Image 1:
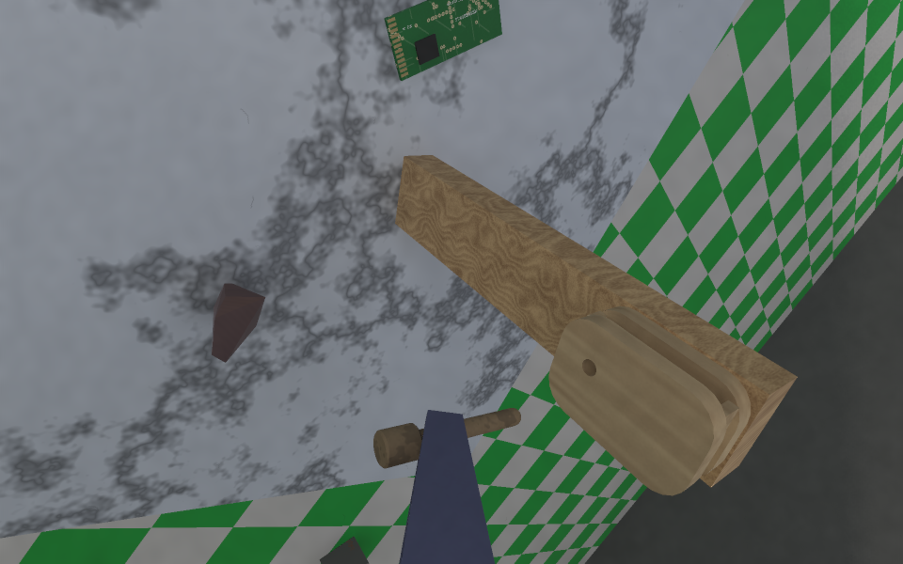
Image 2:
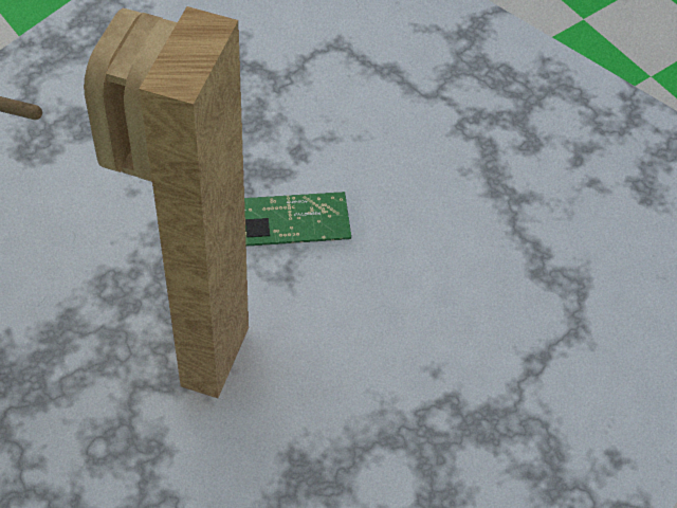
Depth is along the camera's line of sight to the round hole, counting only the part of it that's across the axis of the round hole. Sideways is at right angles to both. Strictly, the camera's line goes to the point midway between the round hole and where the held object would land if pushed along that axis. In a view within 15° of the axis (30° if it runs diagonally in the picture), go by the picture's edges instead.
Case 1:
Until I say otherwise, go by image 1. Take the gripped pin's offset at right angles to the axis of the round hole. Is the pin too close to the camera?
No.
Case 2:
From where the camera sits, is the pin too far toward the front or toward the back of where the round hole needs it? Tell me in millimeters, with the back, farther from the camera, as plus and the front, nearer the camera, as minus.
+8.5 mm
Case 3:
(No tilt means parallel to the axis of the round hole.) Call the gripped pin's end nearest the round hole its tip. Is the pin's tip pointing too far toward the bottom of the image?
Yes
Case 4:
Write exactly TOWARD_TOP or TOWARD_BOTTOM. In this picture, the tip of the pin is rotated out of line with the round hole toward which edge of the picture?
TOWARD_BOTTOM
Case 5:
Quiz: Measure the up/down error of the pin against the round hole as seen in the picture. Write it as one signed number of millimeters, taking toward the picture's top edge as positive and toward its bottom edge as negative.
-4.4 mm
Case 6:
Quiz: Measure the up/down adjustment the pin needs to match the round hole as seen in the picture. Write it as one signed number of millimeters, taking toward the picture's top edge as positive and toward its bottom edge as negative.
+4.4 mm
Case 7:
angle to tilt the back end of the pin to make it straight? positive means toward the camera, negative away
+2°
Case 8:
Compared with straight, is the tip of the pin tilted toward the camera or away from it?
The tip is tilted 2° toward the camera.
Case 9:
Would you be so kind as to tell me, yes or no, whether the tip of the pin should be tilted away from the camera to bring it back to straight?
Yes
